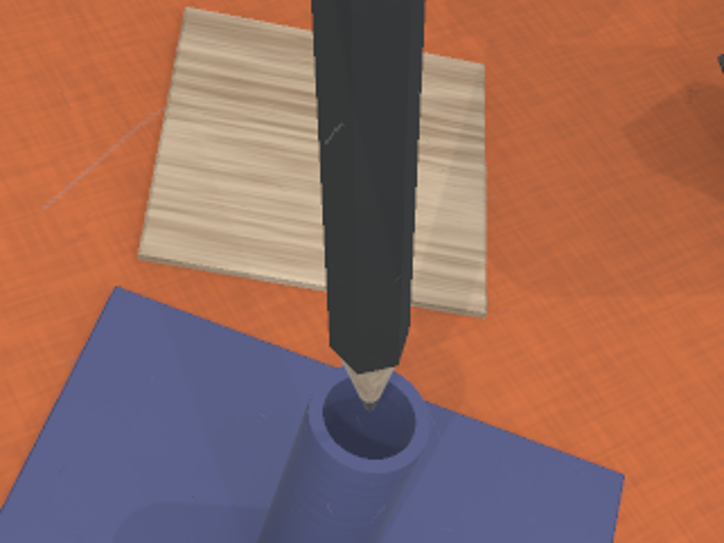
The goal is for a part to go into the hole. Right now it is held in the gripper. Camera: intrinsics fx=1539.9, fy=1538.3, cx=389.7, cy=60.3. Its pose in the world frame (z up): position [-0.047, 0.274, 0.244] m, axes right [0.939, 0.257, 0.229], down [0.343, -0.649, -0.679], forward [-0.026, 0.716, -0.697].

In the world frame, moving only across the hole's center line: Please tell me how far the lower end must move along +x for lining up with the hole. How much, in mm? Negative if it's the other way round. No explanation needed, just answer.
0.7
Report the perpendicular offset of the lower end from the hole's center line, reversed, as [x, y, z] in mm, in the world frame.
[0.7, 4.0, 0.0]
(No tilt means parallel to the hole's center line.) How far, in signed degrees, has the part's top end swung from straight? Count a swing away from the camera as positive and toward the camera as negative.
-13°
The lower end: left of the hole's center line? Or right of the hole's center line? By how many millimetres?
Left, 0.4 mm
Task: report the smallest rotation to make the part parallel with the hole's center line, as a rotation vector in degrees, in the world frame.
[-13, 10, 0]
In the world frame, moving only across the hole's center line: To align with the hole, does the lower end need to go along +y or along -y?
+y
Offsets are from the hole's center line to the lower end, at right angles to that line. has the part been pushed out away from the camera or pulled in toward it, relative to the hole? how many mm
pulled in toward the camera, 4.1 mm
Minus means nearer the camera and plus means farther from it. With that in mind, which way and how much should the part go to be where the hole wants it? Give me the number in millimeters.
+4.1 mm
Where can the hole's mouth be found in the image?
[369, 416]
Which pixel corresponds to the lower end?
[369, 408]
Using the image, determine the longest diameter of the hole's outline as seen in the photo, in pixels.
96 px
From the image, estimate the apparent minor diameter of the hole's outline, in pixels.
81 px
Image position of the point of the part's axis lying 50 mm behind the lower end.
[369, 240]
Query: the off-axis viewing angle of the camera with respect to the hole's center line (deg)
33°
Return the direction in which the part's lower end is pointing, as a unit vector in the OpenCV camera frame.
[-0.01, 0.57, 0.82]
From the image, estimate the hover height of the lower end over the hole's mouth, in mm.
8.2 mm
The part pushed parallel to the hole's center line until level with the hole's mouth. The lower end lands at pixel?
[357, 437]
